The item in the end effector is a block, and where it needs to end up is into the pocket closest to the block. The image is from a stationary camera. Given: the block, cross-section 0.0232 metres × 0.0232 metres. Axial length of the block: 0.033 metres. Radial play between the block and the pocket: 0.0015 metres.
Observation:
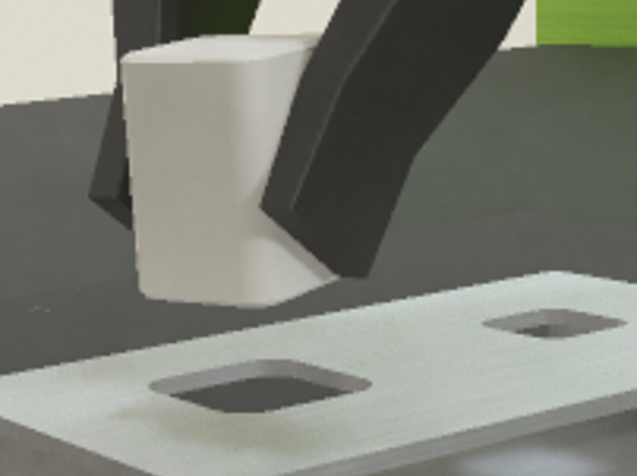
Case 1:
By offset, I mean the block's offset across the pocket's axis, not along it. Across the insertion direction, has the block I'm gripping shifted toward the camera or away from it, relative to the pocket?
It has shifted toward the camera.
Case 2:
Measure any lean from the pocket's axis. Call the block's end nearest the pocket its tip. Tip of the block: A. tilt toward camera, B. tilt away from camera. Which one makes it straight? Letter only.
A
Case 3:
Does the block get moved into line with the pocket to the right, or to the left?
right
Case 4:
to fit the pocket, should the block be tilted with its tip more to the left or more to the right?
left
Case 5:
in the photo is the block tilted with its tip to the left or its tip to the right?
right
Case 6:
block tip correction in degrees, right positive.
-2
